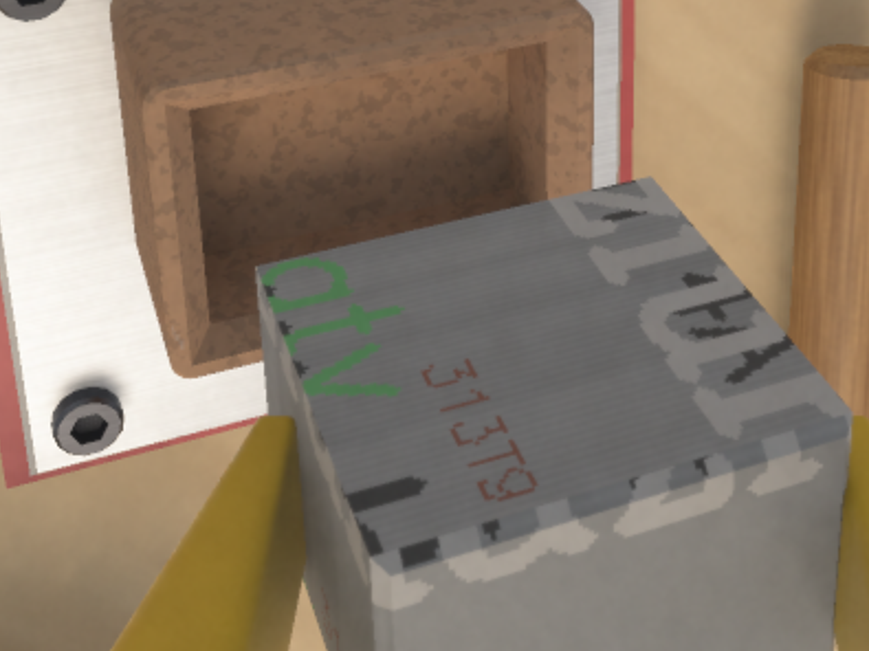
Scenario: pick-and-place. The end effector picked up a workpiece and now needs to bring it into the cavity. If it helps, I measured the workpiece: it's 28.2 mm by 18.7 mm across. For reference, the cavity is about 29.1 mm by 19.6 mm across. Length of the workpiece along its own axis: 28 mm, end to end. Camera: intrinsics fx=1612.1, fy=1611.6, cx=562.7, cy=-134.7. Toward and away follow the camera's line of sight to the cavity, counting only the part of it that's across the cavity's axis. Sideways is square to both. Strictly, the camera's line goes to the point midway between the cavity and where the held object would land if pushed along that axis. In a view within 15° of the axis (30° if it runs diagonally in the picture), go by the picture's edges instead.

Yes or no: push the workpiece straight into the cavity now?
Yes. It's lined up and straight, so slide it straight in.

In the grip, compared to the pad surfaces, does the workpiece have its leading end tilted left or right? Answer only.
left

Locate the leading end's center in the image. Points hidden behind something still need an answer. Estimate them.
(461, 326)

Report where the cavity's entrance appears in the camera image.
(387, 193)

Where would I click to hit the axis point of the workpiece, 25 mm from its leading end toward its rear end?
(605, 581)

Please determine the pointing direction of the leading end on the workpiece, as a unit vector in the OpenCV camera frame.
[-0.38, -0.33, 0.86]

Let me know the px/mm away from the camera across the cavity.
10.3

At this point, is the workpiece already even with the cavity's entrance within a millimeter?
no

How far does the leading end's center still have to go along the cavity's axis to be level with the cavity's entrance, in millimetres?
18 mm

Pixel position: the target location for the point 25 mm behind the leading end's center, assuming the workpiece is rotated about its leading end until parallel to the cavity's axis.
(605, 581)

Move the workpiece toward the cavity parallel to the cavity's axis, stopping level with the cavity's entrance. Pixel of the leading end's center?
(387, 194)
